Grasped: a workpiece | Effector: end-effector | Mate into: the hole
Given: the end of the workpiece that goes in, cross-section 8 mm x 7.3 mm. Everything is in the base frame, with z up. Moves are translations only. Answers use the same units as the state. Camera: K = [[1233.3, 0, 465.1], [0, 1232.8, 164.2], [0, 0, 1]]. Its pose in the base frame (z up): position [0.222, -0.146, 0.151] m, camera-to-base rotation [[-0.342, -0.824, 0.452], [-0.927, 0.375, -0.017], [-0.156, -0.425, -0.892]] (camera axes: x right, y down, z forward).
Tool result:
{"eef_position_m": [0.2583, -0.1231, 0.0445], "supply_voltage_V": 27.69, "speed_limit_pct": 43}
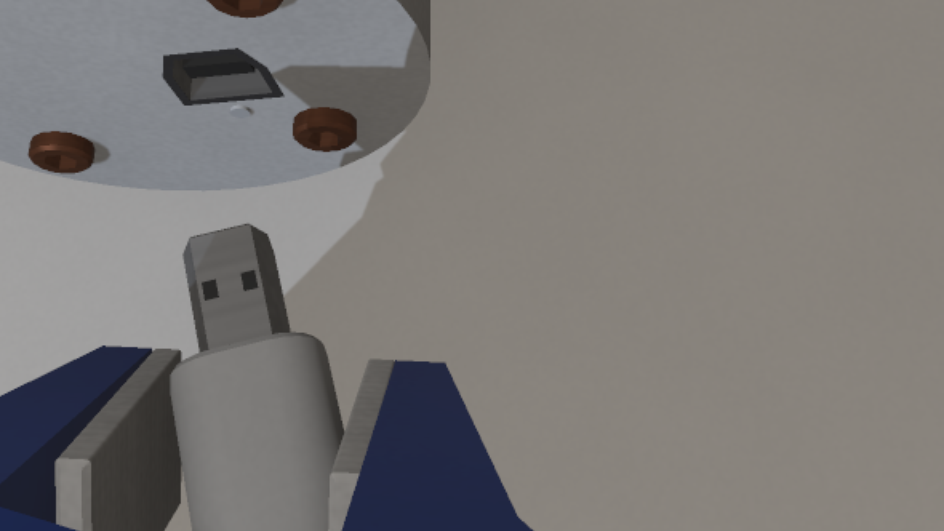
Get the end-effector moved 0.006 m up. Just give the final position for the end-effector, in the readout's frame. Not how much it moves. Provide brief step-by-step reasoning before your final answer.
Now at [0.2583, -0.1231, 0.0445]
Move by [0.0000, 0.0000, 0.0060]
x: 0.2583 + 0.0000 = 0.2583
y: -0.1231 + 0.0000 = -0.1231
z: 0.0445 + 0.0060 = 0.0505
Answer: [0.2583, -0.1231, 0.0505]
